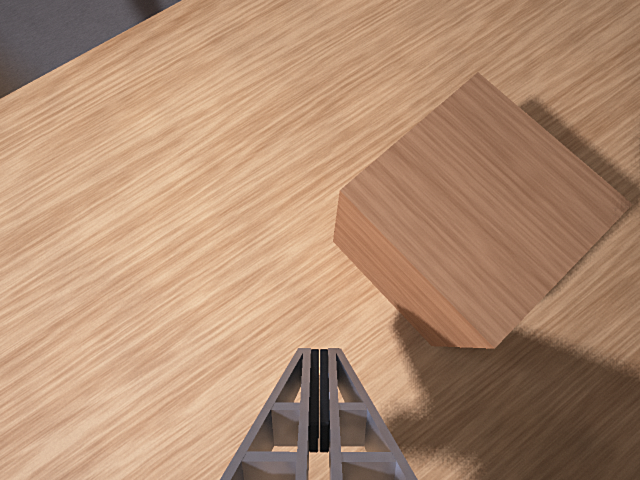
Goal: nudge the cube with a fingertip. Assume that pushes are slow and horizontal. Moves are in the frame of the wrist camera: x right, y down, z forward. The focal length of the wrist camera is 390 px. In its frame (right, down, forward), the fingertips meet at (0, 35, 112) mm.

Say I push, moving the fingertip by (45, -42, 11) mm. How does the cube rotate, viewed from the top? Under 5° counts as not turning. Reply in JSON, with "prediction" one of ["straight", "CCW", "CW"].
{"prediction": "straight"}

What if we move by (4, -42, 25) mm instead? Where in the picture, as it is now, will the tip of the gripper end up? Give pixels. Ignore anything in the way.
(332, 219)
